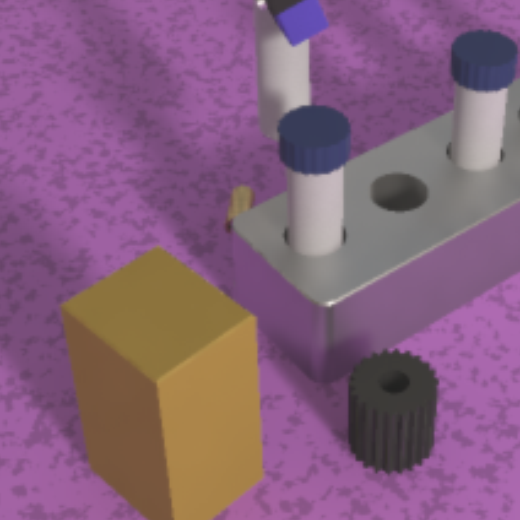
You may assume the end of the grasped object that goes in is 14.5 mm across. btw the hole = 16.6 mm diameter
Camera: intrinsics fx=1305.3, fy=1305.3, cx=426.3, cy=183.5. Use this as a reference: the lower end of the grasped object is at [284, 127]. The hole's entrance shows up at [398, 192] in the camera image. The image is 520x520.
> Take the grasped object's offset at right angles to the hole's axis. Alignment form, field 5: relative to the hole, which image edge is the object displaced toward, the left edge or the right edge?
Left edge
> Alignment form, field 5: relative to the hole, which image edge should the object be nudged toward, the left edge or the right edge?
Right edge
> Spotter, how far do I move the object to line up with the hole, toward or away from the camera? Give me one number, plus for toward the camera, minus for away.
+19.3 mm
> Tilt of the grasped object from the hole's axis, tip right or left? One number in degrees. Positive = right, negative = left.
0
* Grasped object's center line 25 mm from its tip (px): [282, 53]
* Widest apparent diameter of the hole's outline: 60 px
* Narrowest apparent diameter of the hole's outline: 38 px
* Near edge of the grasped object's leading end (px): [283, 141]
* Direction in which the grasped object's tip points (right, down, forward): [-0.05, 0.77, 0.64]
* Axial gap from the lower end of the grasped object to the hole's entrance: 7.3 mm
